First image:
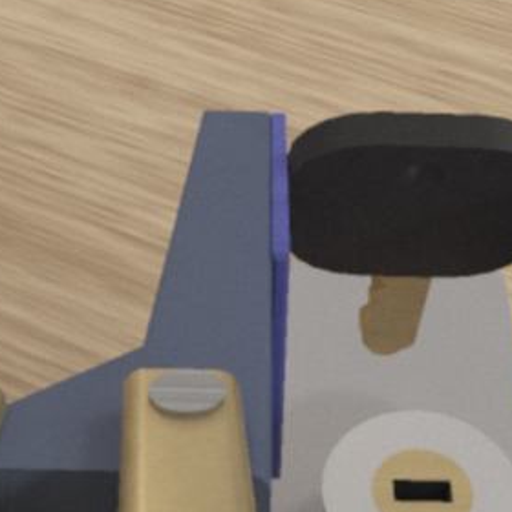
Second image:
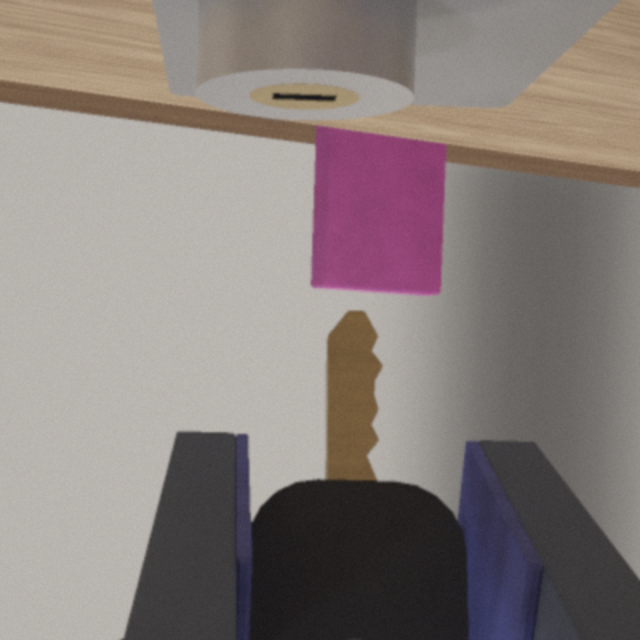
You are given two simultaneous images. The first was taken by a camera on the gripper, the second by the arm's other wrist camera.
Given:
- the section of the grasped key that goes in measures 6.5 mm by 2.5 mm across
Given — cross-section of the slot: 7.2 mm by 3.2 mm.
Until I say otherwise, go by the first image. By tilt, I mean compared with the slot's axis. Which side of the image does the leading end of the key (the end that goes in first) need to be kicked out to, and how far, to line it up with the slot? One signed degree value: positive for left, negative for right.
-3.0°
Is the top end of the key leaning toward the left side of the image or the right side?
Right side
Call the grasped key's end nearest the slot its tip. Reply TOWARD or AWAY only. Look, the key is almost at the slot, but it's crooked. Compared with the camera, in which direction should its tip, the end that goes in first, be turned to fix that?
TOWARD
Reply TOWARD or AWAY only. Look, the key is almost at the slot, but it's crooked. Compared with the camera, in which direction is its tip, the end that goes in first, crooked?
AWAY
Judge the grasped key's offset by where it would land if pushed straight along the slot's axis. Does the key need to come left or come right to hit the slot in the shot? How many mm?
Right, 7.1 mm
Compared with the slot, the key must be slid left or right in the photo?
Right
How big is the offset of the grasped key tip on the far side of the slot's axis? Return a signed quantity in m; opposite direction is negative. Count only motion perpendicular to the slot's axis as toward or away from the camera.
0.0008
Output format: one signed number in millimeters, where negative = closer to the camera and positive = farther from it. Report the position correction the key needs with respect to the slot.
-0.8
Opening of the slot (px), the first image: (422, 491)
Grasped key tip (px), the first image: (381, 344)
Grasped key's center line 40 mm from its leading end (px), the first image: (424, 153)
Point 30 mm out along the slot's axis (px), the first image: (450, 324)
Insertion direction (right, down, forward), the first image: [-0.04, 0.78, 0.62]
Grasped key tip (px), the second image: (355, 314)
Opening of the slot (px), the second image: (304, 97)
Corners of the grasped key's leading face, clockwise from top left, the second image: (348, 310), (364, 310), (362, 318), (345, 317)
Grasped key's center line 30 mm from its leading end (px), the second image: (354, 574)
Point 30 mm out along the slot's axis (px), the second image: (295, 363)
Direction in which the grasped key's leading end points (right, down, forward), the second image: [0.02, -0.97, 0.25]
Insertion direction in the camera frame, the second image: [0.03, -1.00, -0.04]
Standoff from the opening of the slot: 0.0241 m
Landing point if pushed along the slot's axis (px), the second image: (362, 103)
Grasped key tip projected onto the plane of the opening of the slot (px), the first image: (365, 475)
